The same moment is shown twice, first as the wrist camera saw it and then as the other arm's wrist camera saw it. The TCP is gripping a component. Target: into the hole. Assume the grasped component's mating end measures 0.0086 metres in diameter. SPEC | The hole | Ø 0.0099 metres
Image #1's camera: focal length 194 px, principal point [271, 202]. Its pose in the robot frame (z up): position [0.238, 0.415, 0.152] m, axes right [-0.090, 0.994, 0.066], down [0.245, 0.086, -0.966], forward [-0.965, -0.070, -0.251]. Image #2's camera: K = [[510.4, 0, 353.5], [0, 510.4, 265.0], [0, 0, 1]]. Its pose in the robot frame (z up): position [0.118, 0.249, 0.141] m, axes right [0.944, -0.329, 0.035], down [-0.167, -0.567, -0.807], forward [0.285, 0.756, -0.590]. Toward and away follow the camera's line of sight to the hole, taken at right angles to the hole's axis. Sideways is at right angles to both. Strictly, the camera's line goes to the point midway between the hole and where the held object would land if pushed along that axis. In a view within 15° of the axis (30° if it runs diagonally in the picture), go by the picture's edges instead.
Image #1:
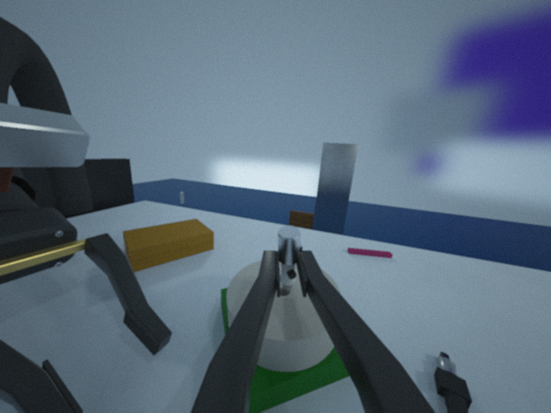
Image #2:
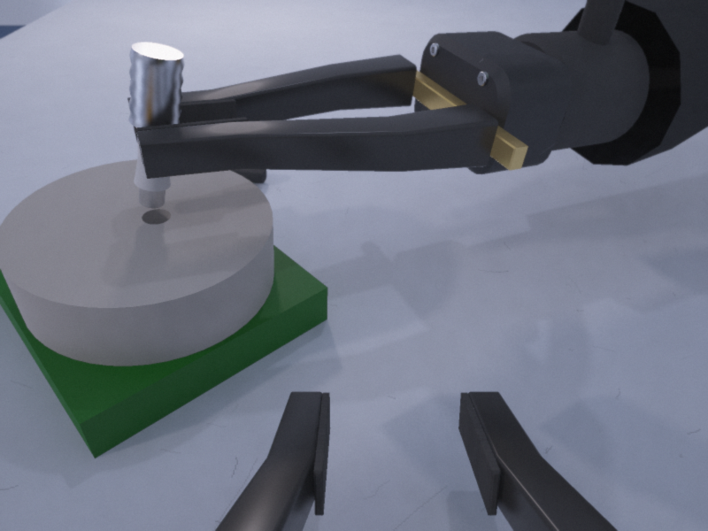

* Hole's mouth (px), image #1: [283, 291]
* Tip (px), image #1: [287, 286]
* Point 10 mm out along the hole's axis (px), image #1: [284, 280]
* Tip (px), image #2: [151, 202]
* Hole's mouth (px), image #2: [156, 216]
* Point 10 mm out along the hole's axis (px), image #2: [151, 192]
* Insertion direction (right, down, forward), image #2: [-0.08, 0.77, 0.63]
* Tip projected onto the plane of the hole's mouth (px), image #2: [153, 212]
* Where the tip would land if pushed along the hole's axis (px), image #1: [287, 291]
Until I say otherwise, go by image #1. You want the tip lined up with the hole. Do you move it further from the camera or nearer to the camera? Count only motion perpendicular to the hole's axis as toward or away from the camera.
Nearer
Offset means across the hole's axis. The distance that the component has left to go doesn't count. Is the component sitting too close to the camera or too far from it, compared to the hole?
Too far
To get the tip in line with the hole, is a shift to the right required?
No
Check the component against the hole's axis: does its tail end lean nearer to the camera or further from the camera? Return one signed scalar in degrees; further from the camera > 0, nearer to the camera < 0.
-11
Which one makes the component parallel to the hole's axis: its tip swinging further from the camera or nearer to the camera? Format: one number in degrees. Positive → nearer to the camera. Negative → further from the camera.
11
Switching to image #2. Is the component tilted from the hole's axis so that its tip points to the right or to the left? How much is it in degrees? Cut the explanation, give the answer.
Left, 11 degrees
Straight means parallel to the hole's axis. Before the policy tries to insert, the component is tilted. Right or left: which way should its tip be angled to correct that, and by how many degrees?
Right, 11 degrees
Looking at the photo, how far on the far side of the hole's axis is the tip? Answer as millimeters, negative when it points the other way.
2.7
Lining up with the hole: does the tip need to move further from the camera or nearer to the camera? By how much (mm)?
Nearer, 2.7 mm
